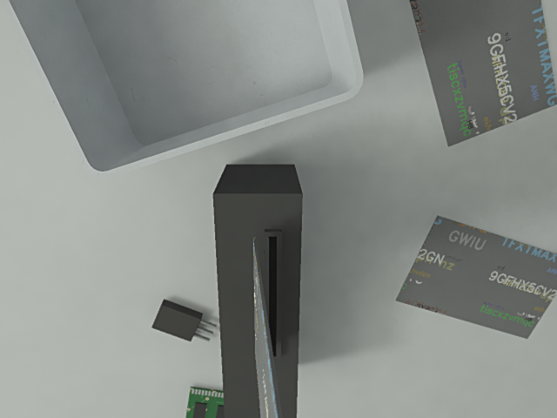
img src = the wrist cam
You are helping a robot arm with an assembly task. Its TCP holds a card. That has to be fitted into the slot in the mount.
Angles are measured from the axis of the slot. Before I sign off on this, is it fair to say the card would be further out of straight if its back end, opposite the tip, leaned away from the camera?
Yes
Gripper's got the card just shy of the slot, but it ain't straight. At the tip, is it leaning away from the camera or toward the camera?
Toward
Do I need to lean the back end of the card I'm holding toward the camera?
Yes.
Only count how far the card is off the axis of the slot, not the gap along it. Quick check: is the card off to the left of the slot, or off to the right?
It's off to the left.
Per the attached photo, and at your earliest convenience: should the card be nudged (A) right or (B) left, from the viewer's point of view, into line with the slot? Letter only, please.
A
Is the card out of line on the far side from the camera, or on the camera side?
On the camera side, 3.1 mm.
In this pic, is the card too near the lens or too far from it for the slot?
Too near
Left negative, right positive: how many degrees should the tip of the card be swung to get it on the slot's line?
5°
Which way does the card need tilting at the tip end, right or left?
Right
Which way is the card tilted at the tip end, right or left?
Left
